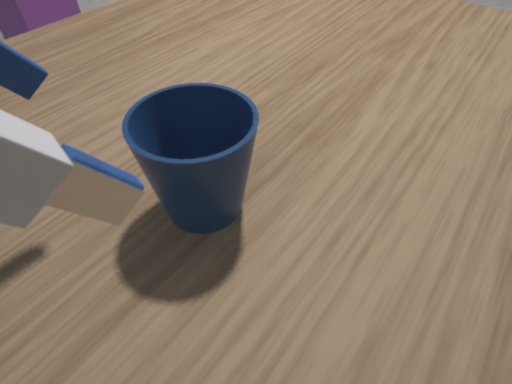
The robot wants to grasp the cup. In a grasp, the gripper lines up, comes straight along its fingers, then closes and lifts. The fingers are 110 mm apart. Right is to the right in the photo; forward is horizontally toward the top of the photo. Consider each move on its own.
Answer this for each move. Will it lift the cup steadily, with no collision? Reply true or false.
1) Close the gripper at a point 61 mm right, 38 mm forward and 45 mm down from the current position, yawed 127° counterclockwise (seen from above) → true
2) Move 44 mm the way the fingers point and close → false
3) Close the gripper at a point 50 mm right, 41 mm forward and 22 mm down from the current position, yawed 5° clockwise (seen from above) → true
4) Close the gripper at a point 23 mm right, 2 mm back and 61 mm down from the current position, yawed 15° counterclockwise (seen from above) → false
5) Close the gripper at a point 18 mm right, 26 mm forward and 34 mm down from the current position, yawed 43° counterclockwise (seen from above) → false
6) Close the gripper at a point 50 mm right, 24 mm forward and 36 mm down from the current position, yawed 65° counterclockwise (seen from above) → true
